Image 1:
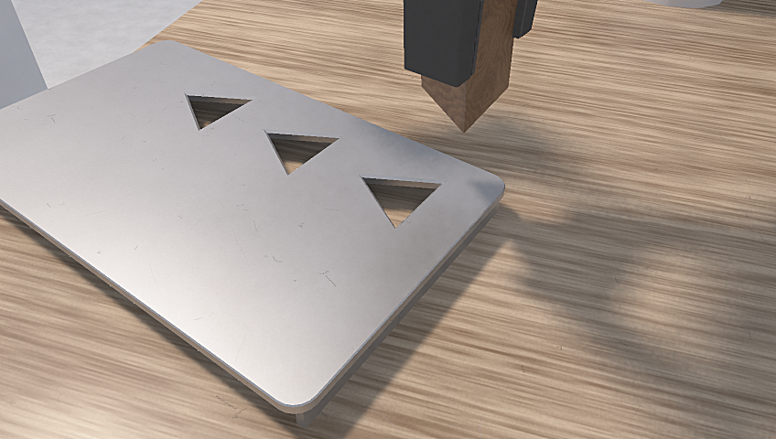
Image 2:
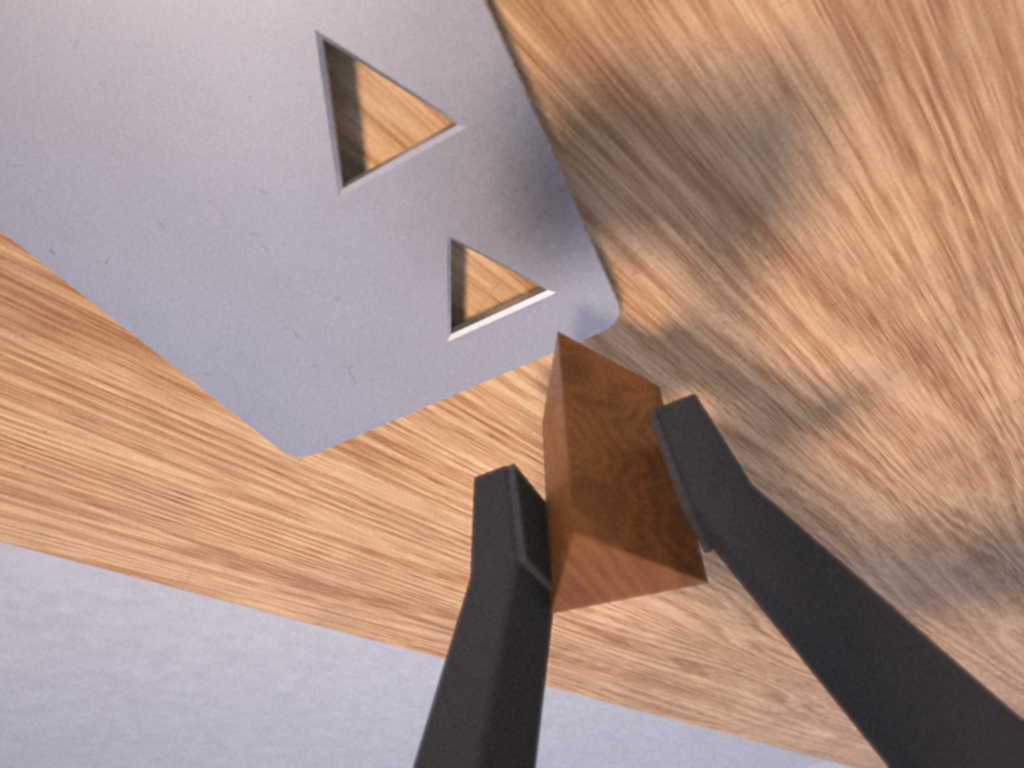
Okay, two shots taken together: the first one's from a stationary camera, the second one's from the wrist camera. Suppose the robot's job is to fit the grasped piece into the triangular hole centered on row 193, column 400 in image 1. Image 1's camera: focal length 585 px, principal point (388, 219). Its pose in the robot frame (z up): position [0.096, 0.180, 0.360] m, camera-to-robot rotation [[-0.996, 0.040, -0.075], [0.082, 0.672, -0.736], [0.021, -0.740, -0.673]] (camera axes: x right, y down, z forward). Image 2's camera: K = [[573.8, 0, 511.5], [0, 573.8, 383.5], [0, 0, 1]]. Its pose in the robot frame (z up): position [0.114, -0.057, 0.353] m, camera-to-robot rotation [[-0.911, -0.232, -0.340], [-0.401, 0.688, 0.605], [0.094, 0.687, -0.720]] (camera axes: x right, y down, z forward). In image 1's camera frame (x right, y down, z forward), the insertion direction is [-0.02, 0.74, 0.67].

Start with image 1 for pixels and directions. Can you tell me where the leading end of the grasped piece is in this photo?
(464, 101)
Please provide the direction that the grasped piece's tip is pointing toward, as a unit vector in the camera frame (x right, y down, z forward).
[0.05, 0.69, 0.72]
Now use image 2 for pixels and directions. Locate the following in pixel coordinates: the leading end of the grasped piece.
(586, 382)
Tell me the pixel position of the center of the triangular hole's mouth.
(483, 292)
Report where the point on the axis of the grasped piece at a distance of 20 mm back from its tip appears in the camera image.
(594, 452)
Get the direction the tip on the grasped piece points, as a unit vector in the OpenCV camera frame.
[0.00, -0.71, 0.70]
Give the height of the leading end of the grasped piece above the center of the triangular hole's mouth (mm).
33.3 mm
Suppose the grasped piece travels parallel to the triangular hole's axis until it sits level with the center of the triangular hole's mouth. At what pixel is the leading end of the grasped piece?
(562, 297)
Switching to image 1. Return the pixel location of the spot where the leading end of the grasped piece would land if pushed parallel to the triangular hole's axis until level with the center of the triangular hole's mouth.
(454, 181)
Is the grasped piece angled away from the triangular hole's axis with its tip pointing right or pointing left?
Right
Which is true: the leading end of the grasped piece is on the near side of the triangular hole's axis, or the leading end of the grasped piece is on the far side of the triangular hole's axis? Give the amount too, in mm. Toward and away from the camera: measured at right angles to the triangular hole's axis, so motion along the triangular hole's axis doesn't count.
Far side, 9.4 mm
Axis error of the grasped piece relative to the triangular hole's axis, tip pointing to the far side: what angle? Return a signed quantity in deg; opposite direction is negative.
4
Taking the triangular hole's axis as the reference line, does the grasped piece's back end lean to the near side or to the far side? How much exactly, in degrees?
Near side, 4°
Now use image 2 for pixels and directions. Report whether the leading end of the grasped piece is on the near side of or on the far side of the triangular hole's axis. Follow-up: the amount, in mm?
Far side, 6.5 mm
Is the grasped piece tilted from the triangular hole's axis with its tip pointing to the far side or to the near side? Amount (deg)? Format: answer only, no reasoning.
Near side, 1°
